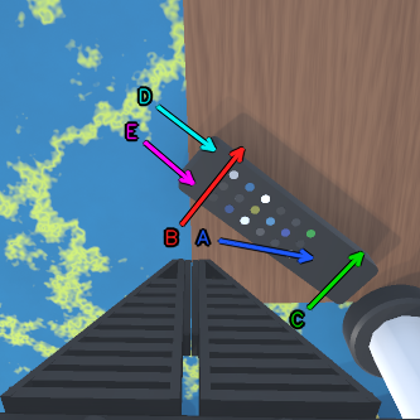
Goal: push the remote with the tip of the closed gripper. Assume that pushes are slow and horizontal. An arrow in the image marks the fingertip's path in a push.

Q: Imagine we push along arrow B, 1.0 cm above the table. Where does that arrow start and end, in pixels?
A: From [182, 224] to [241, 149]

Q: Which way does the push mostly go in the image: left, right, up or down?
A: up

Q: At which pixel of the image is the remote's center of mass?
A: [279, 223]

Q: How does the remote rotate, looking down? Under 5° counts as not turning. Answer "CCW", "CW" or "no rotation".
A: CW
